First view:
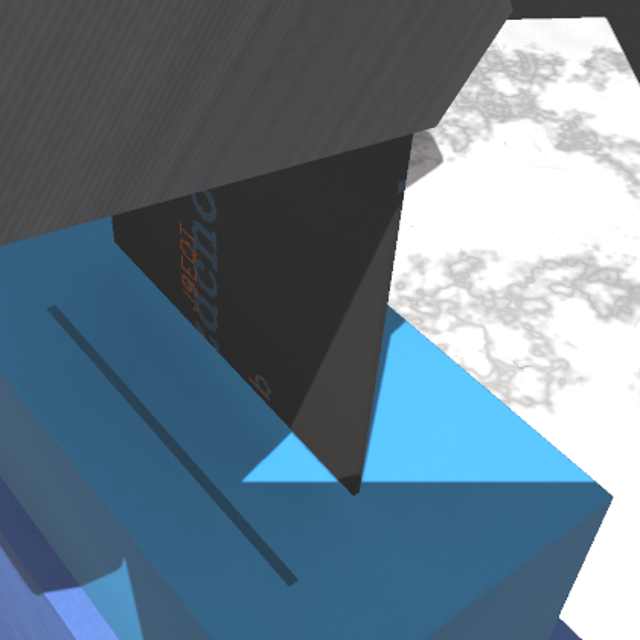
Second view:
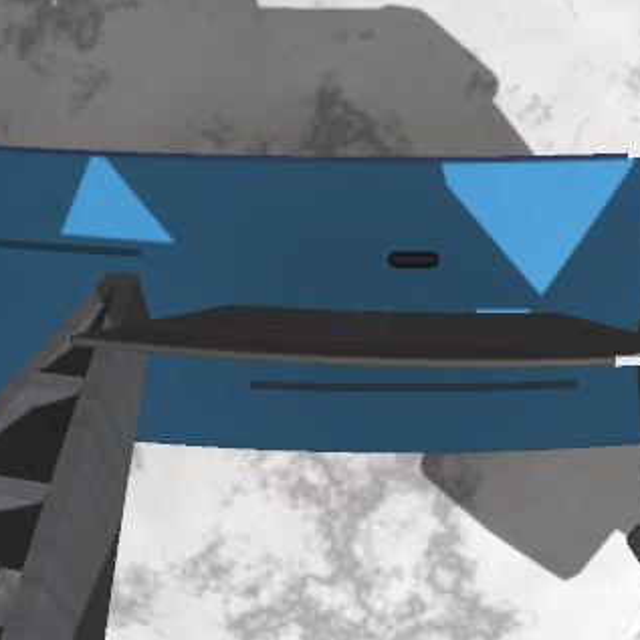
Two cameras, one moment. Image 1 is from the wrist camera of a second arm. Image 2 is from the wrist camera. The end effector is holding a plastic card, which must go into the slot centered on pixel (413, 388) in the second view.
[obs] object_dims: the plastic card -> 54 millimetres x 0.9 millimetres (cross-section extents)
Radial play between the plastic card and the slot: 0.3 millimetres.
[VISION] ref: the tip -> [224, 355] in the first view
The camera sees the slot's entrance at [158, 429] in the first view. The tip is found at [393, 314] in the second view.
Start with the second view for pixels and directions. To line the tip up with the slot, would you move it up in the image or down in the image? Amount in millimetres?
Down, 12.8 mm

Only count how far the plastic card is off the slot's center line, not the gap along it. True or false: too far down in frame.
False

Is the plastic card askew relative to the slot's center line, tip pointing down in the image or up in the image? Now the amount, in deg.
0°

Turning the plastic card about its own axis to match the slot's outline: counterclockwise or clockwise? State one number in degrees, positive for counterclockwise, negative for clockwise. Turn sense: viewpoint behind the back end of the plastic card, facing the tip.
+1

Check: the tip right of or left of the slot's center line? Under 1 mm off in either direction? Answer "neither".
Left

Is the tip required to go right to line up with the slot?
Yes
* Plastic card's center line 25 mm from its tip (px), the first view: [222, 211]
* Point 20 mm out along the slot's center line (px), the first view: [150, 322]
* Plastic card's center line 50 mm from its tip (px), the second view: [393, 333]
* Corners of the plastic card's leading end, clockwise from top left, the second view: [238, 304], [549, 312], [549, 317], [238, 310]
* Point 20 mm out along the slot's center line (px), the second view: [415, 403]
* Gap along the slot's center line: 2.8 mm
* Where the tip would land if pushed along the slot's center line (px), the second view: [393, 313]
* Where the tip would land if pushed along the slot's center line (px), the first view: [224, 368]

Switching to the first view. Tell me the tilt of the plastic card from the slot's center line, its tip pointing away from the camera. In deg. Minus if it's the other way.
0
